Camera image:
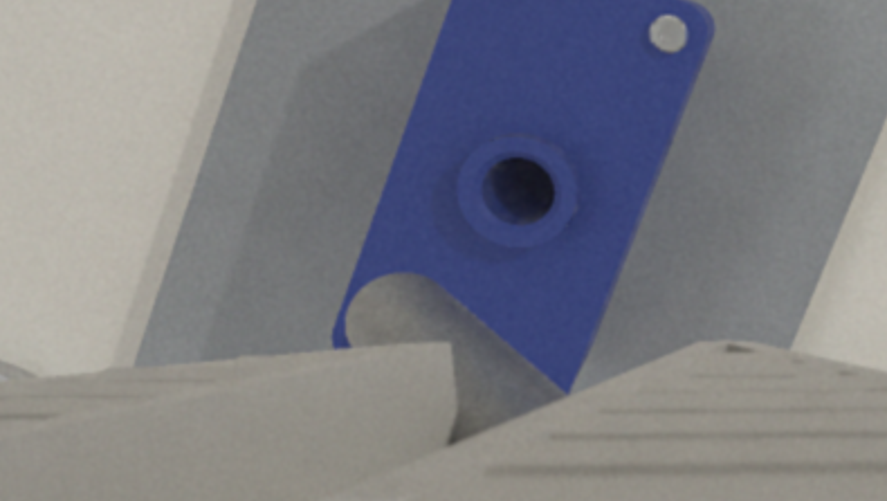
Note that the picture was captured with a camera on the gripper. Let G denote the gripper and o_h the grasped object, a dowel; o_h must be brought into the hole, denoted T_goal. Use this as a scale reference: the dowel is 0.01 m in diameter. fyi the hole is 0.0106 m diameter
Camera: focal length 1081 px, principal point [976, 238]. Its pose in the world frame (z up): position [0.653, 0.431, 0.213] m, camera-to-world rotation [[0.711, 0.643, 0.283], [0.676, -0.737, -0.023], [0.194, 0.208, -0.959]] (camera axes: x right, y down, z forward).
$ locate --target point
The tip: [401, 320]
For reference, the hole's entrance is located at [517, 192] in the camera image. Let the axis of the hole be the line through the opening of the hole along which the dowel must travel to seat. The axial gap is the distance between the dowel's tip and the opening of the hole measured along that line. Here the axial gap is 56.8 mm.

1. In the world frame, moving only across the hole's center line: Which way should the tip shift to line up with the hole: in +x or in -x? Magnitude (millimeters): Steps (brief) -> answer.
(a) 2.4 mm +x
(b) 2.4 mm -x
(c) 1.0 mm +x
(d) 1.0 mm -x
Move right ≈ 0.0 mm, along [0.73, 0.69, 0.00]
Move down in the image ≈ -3.5 mm, along [0.69, -0.73, 0.00]
x: 0.0 × 0.73 + -3.5 × 0.69 = -2.4 mm
So: b
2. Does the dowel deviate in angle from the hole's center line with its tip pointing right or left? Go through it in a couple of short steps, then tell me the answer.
Tip at [401, 320]
30 mm back along its center line: [485, 410]
If it were straight, that would be at [274, 432]
The difference has a component of 195.3 px right
At about 13.93 px/mm, that's 195.3 / 13.93 = 14.0 mm
Its back end leans asin(14.0 / 30) = 28° that way, so its tip points left
So: Left
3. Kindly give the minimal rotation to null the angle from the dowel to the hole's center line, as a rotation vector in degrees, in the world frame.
[18, -21, 0]
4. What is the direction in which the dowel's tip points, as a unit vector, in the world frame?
[-0.35, -0.31, -0.88]
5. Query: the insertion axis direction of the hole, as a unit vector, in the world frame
[0.00, 0.00, -1.00]
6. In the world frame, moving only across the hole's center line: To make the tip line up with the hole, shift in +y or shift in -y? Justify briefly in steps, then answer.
Move right ≈ 0.0 mm, along [0.73, 0.69, 0.00]
Move down in the image ≈ -3.5 mm, along [0.69, -0.73, 0.00]
y: 0.0 × 0.69 + -3.5 × -0.73 = 2.6 mm
So: +y
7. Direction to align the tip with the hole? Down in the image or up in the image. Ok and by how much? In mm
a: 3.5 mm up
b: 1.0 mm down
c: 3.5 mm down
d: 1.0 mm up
a
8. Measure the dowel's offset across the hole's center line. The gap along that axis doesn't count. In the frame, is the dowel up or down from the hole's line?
It's down from the line in the frame.
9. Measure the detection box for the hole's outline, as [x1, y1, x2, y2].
[480, 158, 554, 226]
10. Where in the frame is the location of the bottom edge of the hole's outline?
[520, 226]
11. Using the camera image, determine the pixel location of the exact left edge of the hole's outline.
[480, 193]
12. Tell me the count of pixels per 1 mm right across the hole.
7.0
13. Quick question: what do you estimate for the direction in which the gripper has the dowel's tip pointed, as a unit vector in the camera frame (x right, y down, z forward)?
[-0.63, -0.19, 0.75]
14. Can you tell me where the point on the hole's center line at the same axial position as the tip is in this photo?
[397, 286]
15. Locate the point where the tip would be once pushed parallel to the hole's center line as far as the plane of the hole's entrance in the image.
[519, 215]
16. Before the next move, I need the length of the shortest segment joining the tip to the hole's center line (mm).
3.5 mm
